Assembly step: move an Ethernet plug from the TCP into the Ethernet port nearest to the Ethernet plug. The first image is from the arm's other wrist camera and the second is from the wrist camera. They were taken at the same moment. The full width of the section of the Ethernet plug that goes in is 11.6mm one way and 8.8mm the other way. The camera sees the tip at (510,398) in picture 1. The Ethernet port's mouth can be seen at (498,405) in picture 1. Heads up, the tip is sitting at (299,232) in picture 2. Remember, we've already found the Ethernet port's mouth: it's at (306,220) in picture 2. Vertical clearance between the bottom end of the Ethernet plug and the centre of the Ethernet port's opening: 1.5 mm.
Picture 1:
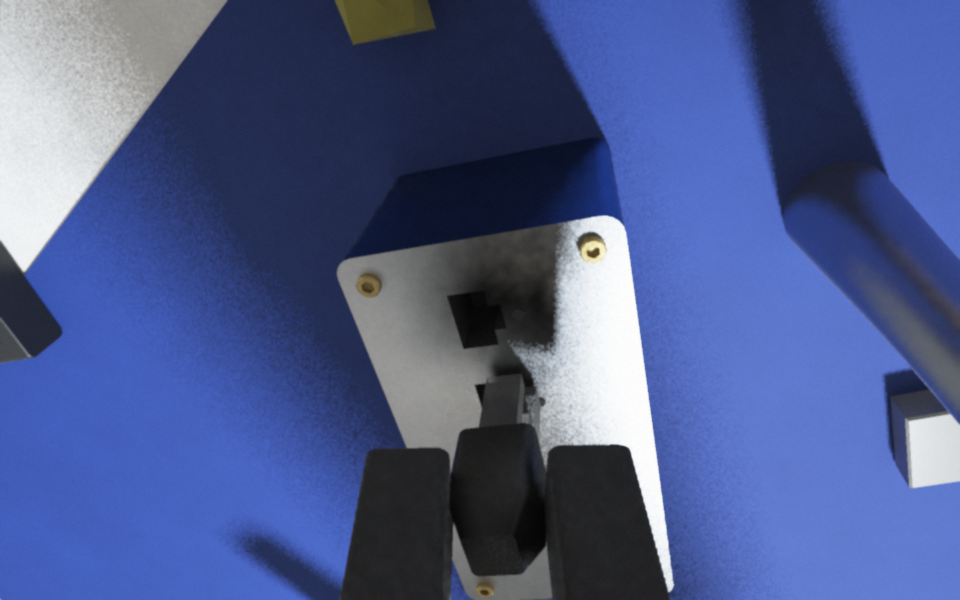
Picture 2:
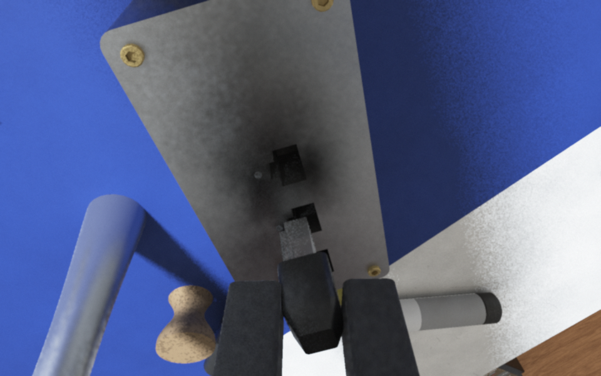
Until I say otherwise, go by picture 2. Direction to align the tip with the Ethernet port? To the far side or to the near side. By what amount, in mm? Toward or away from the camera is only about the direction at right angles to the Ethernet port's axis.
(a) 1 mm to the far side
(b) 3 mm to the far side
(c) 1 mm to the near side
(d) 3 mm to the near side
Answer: d
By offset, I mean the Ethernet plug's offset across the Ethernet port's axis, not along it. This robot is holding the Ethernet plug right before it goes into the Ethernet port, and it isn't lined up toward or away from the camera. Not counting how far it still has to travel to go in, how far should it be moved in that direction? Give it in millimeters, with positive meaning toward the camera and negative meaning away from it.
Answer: +3 mm
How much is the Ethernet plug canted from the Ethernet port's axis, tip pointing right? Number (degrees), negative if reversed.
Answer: 0.5
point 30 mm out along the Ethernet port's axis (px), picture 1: (479,533)
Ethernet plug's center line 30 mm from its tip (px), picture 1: (496,527)
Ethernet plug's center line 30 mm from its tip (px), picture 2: (315,322)
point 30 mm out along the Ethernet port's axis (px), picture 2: (325,306)
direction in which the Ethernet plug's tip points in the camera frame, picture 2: [-0.13, -0.62, 0.77]
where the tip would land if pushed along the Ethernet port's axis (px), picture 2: (298,229)
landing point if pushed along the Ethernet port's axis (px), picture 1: (511,393)
